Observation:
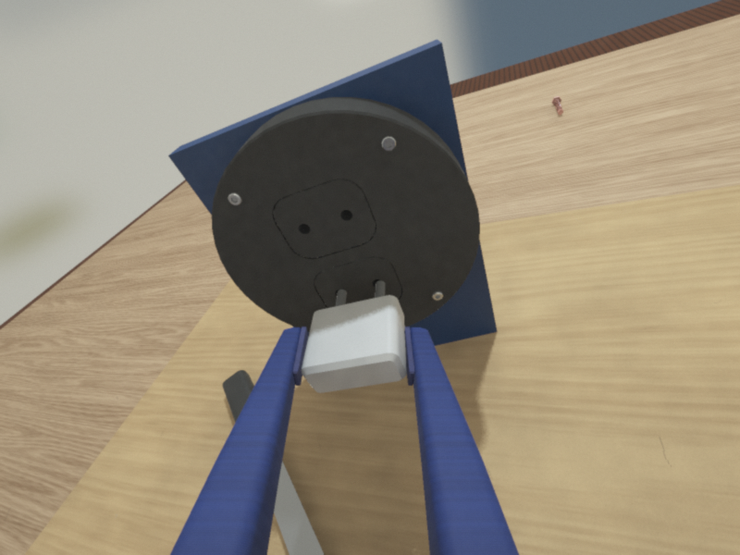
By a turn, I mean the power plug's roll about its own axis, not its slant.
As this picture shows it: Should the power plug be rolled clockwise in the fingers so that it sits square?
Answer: Yes
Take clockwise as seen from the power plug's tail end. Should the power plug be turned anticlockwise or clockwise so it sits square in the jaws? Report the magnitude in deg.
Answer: Clockwise, 19°
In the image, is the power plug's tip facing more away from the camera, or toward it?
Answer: Away
